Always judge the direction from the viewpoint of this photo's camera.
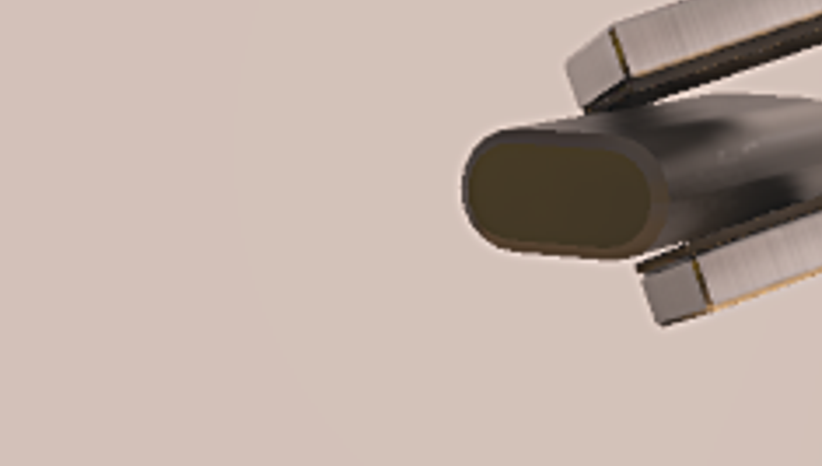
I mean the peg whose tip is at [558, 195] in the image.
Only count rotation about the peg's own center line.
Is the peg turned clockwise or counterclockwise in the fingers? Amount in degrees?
23° clockwise
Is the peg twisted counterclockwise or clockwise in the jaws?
Clockwise
